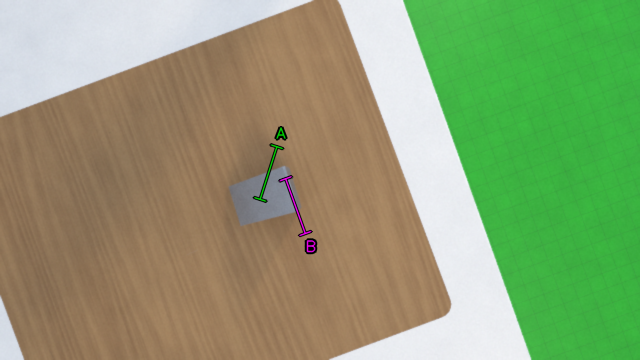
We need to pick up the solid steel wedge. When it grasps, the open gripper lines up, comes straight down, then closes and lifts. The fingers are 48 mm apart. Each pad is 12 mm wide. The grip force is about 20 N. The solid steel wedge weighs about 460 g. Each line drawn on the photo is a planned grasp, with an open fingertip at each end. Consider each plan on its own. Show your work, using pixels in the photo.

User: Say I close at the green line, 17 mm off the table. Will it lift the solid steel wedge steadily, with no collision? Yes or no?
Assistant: Open fingertips: (260, 199) and (276, 146)
Way in: a finger hits the solid steel wedge at (265, 203).
Answer: No

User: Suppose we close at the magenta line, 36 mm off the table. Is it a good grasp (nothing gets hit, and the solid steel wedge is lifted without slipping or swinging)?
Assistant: Open fingertips: (285, 178) and (305, 233)
Way in: a finger hits the solid steel wedge at (282, 167).
Answer: No.
